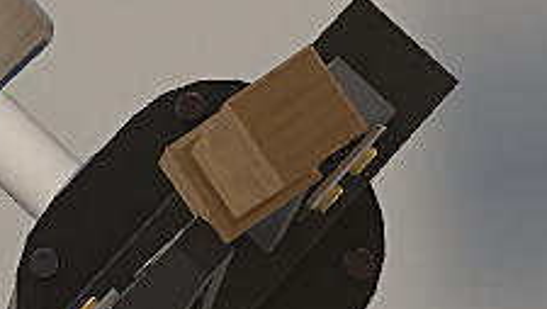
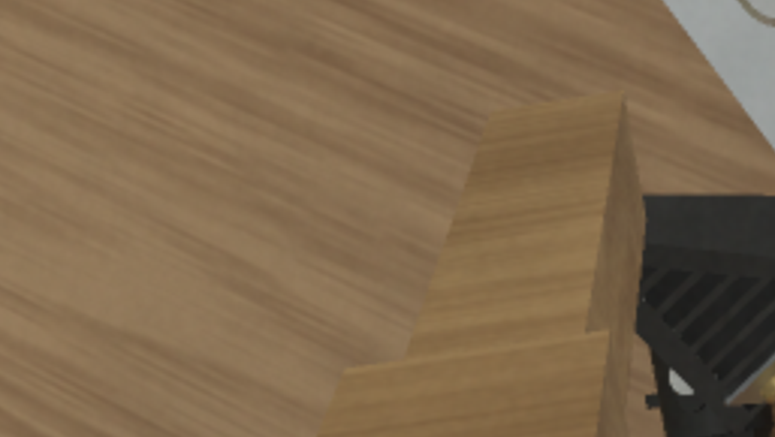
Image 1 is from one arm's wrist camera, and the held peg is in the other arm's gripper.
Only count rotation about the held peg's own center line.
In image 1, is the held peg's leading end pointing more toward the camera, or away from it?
toward
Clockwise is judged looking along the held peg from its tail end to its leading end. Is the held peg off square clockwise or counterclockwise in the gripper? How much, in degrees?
counterclockwise, 13°
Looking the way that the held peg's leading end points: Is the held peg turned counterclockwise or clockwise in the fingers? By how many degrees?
counterclockwise, 13°
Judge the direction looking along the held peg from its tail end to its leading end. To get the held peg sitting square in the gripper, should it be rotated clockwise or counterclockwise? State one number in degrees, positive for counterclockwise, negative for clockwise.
-13
